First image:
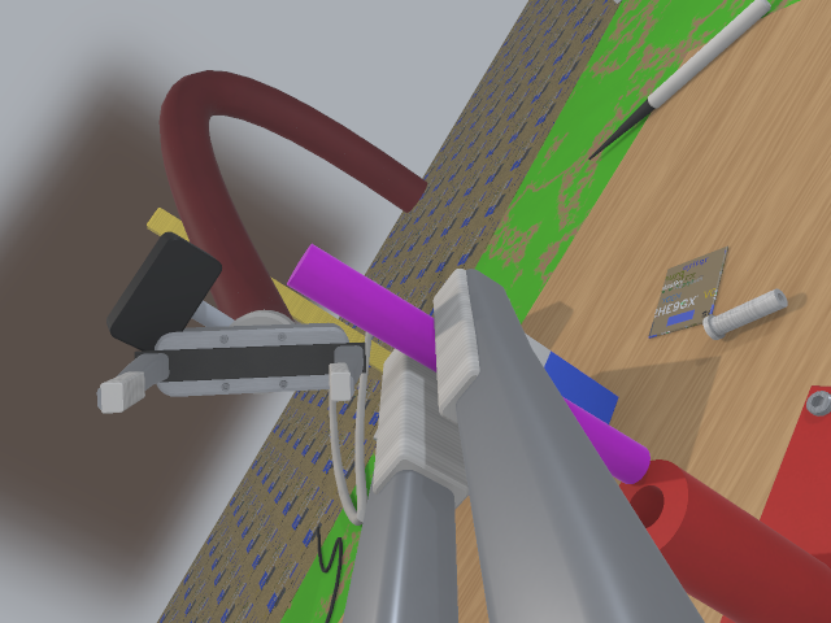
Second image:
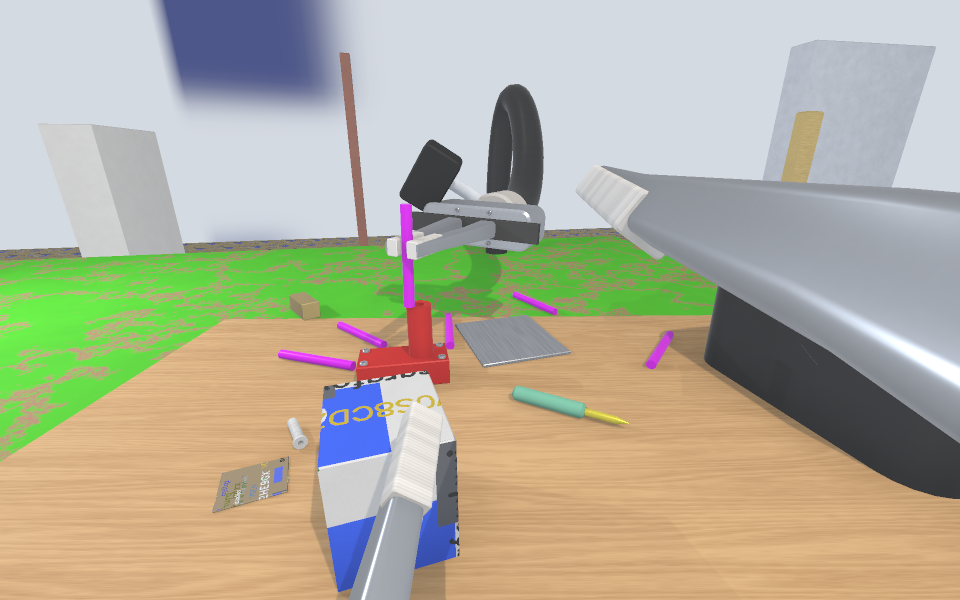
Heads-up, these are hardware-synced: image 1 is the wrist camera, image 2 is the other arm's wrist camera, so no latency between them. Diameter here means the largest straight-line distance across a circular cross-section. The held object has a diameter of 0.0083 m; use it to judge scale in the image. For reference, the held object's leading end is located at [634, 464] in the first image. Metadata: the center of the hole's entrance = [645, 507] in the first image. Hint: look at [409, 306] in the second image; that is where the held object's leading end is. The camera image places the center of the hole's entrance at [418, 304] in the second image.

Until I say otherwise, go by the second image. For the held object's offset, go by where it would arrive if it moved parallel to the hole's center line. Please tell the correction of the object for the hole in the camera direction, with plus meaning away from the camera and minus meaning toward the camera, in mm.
+6 mm
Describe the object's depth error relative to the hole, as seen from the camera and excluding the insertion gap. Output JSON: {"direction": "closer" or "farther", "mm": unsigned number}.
{"direction": "closer", "mm": 6}
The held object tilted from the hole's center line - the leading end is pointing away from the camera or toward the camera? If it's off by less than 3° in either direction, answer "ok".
ok
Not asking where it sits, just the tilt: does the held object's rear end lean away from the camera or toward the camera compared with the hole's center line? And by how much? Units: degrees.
toward, 1°
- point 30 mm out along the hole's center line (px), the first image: [523, 430]
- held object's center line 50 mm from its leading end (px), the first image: [428, 341]
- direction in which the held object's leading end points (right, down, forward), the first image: [0.83, 0.51, 0.24]
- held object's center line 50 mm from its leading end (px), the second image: [407, 242]
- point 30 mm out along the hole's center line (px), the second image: [416, 267]
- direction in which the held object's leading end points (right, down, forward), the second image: [-0.03, 0.94, 0.34]
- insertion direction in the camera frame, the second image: [0.00, 0.94, 0.33]
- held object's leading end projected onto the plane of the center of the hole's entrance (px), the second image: [409, 307]
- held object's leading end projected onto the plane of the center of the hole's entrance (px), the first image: [638, 467]
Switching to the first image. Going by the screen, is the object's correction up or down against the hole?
The correction is down on the screen.
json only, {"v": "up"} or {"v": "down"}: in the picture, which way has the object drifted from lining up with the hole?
{"v": "up"}
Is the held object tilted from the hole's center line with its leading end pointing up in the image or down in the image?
up
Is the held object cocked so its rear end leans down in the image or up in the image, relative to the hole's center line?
down
